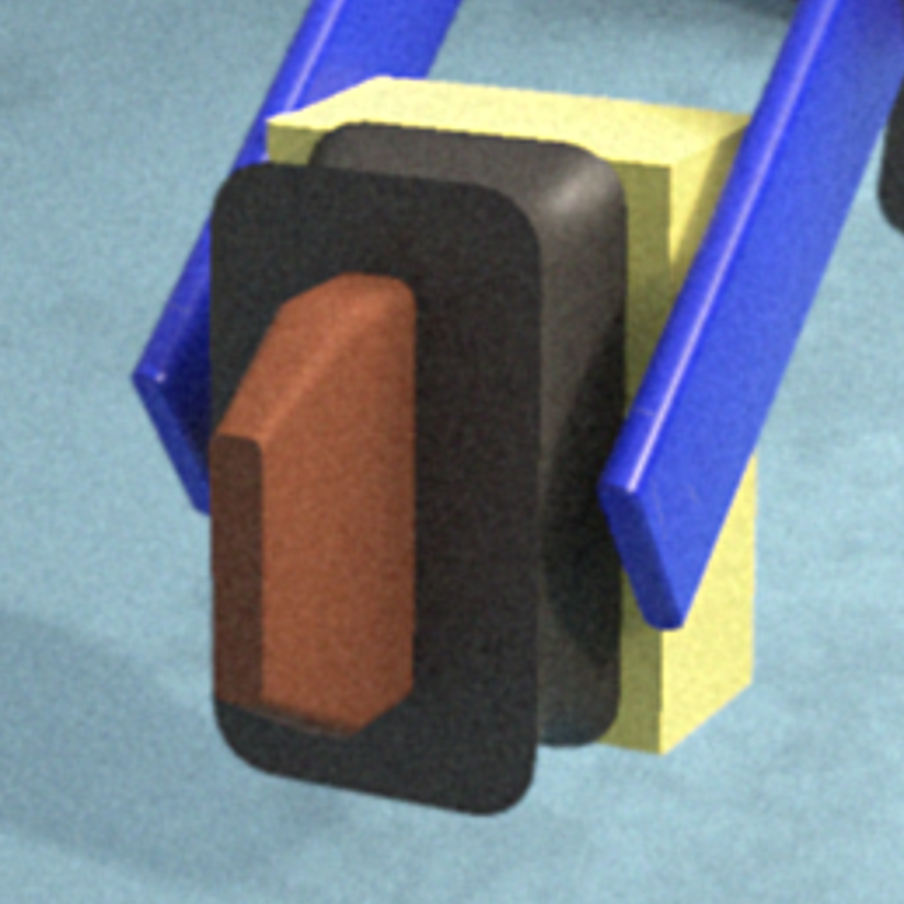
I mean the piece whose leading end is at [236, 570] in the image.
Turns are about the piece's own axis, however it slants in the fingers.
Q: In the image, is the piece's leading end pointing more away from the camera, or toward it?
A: toward
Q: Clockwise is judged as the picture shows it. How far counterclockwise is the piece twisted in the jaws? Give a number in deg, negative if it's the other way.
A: +5
